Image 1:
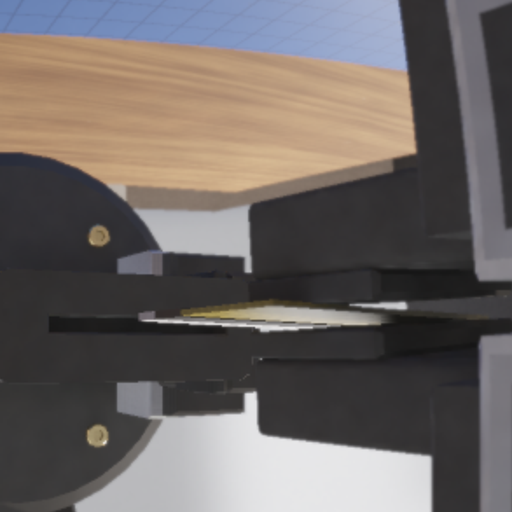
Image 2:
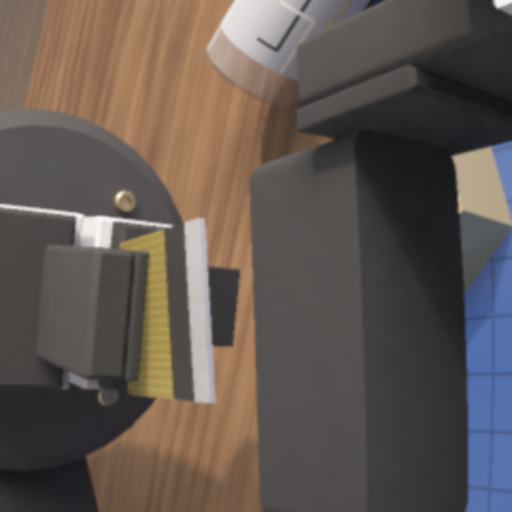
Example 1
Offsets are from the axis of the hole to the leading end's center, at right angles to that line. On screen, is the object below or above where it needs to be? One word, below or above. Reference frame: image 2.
above
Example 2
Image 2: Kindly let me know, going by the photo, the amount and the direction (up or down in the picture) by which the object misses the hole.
Up, 2.9 mm
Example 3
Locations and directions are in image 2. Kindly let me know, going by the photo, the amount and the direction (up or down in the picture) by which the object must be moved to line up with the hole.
Down, 2.9 mm
